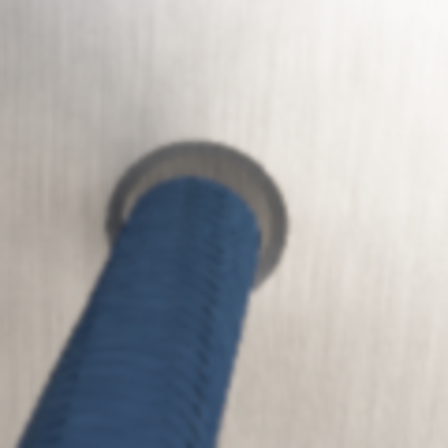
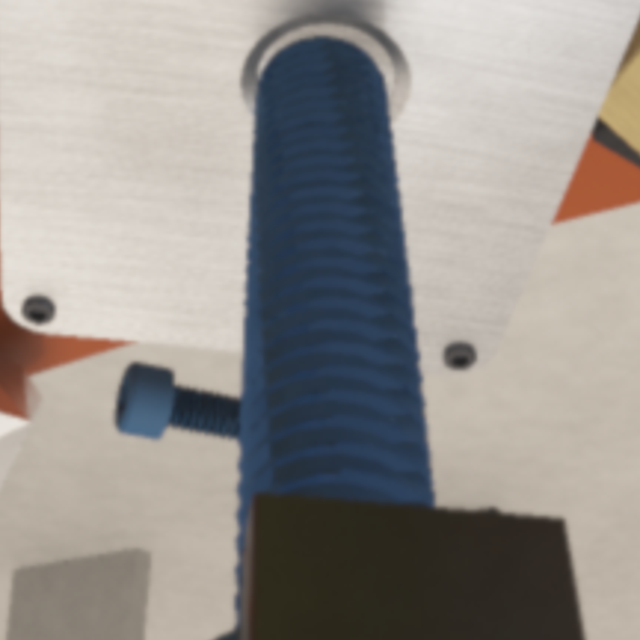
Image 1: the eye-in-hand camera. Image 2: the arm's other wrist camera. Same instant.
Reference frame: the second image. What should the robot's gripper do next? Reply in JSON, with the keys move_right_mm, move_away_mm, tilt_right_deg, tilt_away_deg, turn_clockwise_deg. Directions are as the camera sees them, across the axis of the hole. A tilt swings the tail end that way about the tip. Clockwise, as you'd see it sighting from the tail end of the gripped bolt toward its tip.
{"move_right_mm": 0.6, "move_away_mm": 0.6, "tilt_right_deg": -1, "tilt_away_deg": 7, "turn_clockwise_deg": 0}
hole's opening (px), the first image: x=197, y=227
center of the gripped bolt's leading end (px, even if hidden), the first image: x=192, y=239
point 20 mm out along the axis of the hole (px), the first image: x=197, y=295
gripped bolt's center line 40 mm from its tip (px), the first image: x=137, y=396
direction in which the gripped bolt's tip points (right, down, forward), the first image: [0.17, -0.50, 0.85]
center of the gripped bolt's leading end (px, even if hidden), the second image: x=320, y=90
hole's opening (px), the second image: x=326, y=84
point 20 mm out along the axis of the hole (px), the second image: x=326, y=187
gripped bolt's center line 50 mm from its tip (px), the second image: x=331, y=360
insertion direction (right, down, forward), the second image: [-0.02, -0.85, 0.53]
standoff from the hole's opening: 2 mm
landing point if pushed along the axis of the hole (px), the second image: x=321, y=80
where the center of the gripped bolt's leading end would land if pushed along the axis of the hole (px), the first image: x=192, y=232
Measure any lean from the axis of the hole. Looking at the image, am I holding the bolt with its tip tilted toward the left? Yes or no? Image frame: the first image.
No
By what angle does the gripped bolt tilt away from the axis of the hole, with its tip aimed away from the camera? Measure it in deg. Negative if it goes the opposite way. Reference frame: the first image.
0
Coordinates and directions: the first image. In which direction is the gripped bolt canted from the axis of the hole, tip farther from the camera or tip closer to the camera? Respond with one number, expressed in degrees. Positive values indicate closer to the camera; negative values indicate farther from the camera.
0
